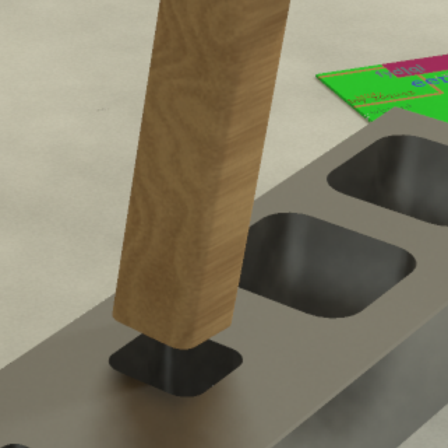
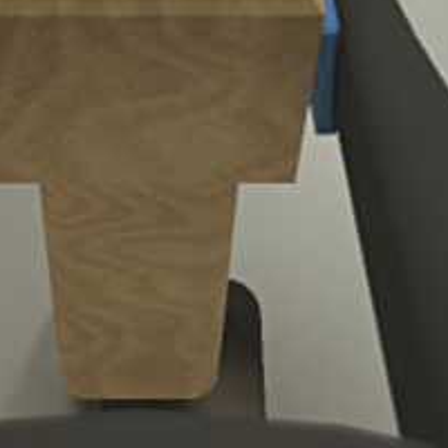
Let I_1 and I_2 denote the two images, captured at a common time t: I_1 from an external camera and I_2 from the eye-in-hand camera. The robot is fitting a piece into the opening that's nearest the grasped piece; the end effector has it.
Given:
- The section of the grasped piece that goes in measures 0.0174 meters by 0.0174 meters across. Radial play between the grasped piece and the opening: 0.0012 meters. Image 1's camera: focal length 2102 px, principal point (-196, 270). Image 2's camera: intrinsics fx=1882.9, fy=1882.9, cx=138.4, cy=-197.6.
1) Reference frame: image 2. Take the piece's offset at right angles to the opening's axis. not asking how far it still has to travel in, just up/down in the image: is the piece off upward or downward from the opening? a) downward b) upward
b
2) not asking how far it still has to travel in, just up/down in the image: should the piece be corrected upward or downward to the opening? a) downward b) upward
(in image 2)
a
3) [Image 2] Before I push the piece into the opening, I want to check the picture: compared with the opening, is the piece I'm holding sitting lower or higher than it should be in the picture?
higher
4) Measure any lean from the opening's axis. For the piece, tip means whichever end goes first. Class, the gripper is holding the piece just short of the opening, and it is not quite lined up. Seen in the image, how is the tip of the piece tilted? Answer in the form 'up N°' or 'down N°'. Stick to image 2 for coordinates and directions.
down 4.9°
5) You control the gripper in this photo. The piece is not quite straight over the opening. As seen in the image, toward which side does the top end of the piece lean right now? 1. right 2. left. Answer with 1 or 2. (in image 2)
1
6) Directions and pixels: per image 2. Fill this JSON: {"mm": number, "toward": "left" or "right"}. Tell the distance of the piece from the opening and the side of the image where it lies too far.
{"mm": 4.0, "toward": "left"}
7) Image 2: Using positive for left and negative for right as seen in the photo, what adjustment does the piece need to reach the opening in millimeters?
-4.0 mm
